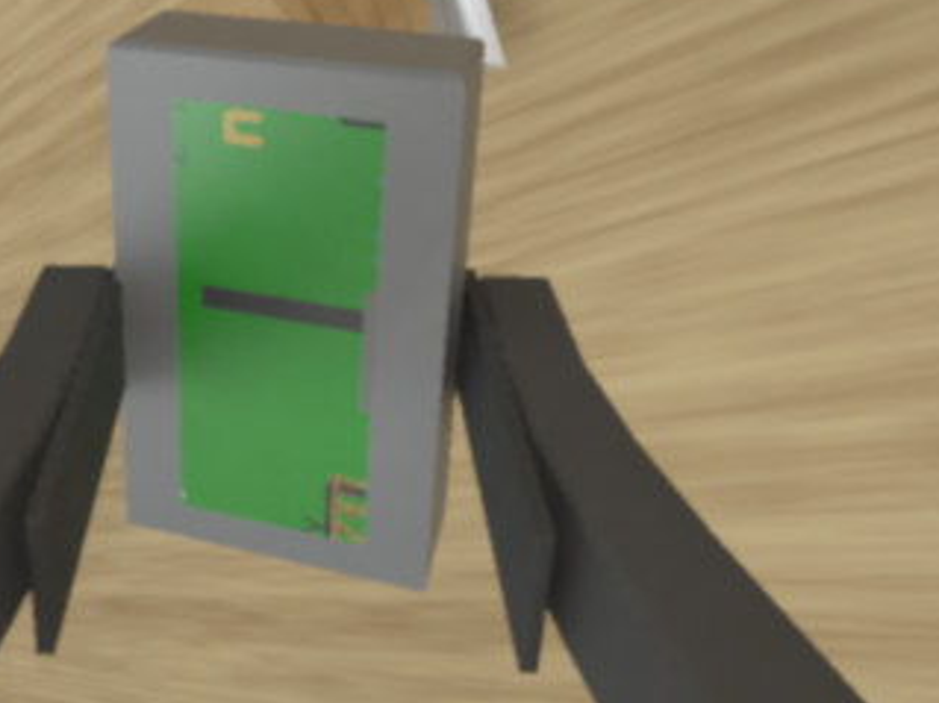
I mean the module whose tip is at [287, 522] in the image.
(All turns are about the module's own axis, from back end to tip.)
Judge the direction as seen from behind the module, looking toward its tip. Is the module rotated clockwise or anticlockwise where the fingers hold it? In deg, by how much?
Clockwise, 16°
